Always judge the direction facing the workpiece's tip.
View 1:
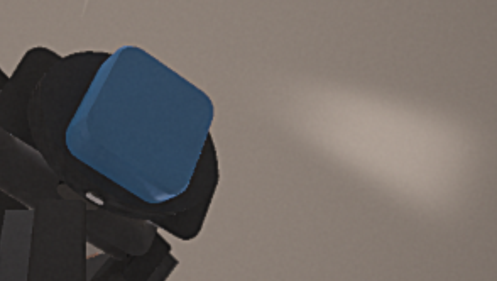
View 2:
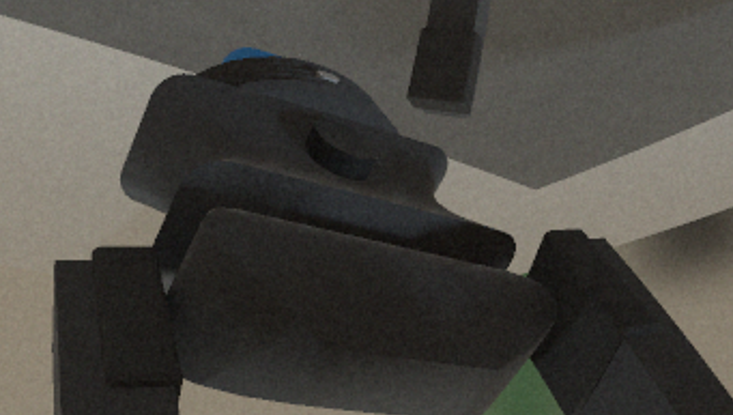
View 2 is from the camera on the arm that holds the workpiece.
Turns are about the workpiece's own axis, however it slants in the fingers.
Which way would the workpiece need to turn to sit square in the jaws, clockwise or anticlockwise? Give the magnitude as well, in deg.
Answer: Clockwise, 15°
